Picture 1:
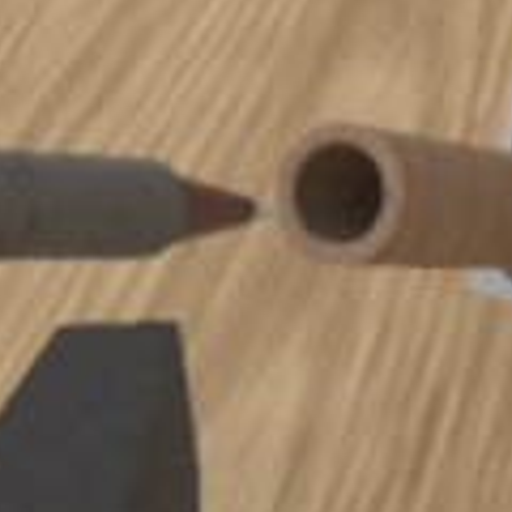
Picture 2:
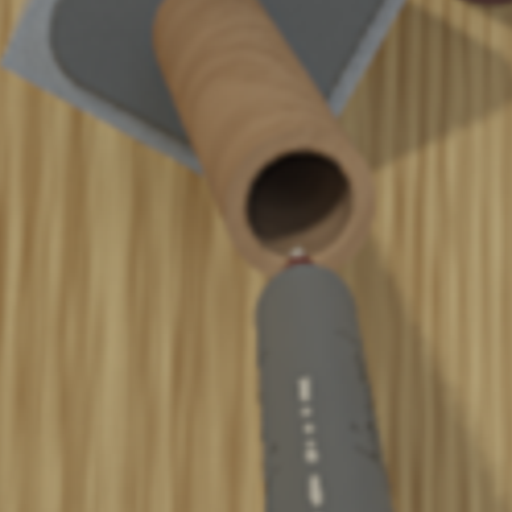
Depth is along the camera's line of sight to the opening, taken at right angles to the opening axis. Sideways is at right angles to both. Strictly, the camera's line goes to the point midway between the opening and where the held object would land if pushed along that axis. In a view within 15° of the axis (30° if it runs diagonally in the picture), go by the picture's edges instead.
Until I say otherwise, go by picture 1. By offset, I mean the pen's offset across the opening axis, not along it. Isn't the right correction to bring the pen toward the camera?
Yes
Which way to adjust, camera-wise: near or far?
Near.
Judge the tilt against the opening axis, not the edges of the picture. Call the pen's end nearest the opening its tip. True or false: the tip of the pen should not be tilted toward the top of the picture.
True
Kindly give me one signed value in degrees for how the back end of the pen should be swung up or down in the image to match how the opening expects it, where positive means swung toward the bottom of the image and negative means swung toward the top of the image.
-2°
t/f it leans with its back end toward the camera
false
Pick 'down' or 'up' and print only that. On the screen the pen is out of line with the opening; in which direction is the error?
down
